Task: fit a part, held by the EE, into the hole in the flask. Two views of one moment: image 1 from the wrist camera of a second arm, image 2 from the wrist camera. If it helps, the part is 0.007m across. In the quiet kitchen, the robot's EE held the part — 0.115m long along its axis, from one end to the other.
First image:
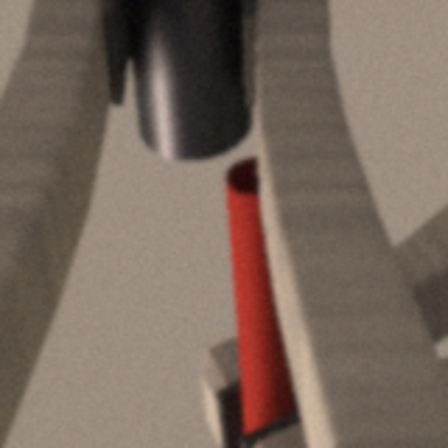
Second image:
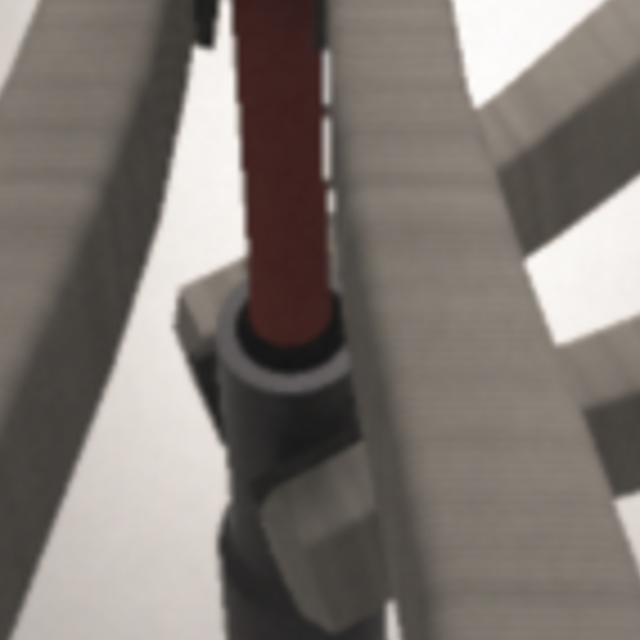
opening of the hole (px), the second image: (292, 325)
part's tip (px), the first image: (252, 176)
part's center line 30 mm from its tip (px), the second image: (278, 66)
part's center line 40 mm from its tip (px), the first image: (267, 394)
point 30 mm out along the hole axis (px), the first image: (212, 300)

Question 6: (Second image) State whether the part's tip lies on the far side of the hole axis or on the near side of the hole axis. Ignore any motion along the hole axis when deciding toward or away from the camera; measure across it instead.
near side

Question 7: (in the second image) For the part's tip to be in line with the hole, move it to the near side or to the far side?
far side
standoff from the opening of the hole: 11.2 mm
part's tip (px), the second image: (290, 309)
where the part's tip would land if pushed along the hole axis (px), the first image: (247, 106)
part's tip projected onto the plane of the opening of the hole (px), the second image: (294, 388)
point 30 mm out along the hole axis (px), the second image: (282, 99)
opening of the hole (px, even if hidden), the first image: (196, 121)
